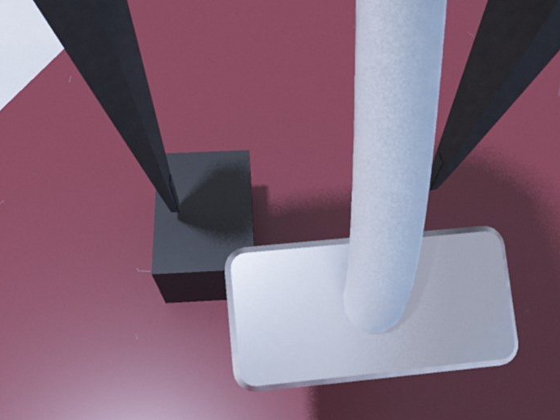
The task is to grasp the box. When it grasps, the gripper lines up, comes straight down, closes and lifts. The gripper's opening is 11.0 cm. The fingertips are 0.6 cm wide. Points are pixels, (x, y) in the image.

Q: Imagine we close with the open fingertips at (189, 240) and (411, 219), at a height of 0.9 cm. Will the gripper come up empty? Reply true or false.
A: true
